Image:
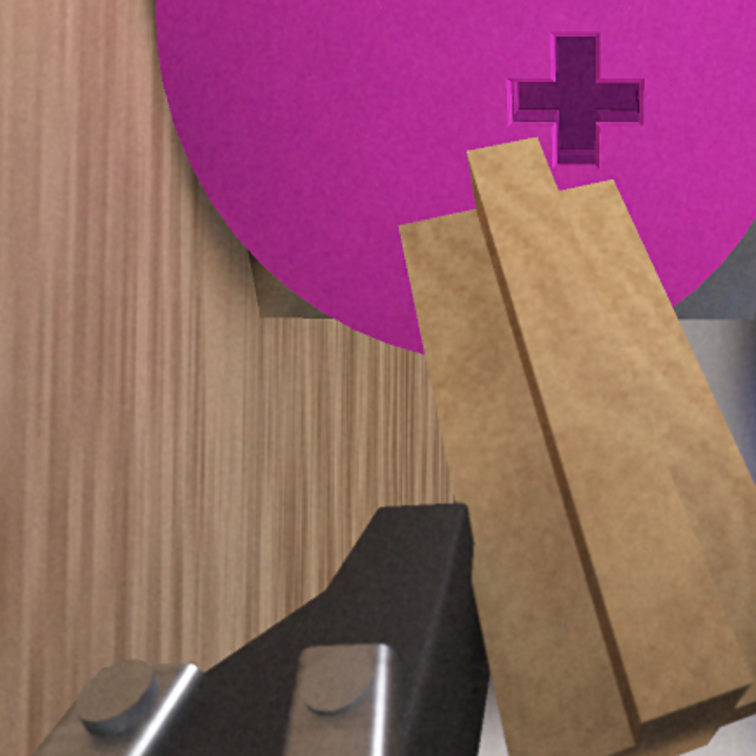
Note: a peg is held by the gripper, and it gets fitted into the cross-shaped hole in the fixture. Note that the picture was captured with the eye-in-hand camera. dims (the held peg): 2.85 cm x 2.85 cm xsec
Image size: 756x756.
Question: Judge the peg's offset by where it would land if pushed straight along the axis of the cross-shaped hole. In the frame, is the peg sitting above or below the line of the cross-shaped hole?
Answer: Below
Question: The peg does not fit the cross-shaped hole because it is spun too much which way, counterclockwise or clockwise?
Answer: counterclockwise
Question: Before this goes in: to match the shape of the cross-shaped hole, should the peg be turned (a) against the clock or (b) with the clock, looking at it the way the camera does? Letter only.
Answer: b
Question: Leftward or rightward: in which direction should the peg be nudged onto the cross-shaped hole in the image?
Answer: Rightward
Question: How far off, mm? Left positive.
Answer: 6.4 mm
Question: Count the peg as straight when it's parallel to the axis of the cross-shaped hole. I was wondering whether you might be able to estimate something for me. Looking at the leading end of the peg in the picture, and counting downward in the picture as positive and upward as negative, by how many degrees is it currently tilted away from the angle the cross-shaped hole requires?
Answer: -27°
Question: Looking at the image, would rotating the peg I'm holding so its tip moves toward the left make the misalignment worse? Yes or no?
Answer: Yes
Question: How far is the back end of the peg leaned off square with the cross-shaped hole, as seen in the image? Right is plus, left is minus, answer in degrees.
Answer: 18°
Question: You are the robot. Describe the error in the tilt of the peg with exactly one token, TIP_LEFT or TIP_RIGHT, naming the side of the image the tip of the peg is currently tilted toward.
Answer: TIP_LEFT
